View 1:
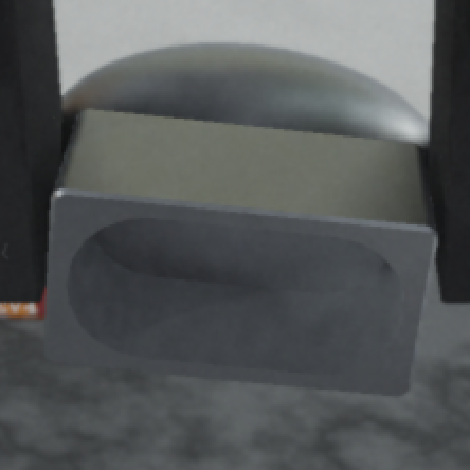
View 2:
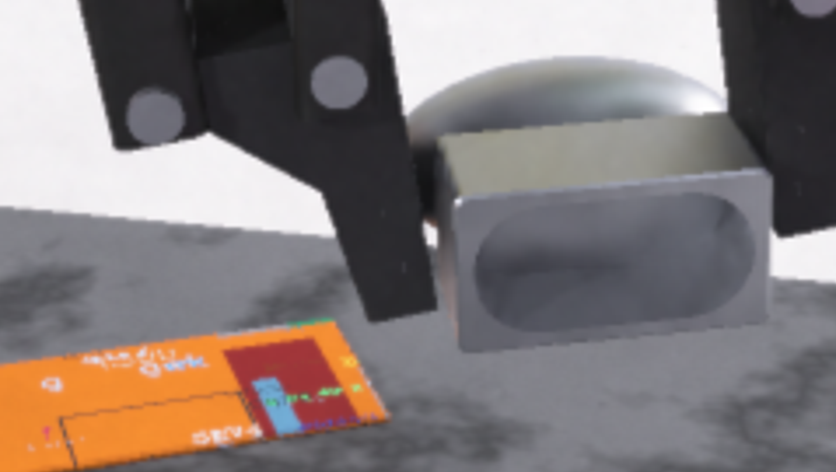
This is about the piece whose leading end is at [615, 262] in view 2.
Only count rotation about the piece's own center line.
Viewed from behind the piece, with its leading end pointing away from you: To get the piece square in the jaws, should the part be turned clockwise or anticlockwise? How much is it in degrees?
6.7° clockwise

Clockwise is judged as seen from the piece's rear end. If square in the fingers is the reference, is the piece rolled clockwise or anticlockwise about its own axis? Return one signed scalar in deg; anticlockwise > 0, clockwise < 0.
6.7

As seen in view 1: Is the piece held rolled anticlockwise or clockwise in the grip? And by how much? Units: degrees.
6.7° clockwise

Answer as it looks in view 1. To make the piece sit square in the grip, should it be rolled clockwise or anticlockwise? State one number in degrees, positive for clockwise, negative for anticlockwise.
-6.7
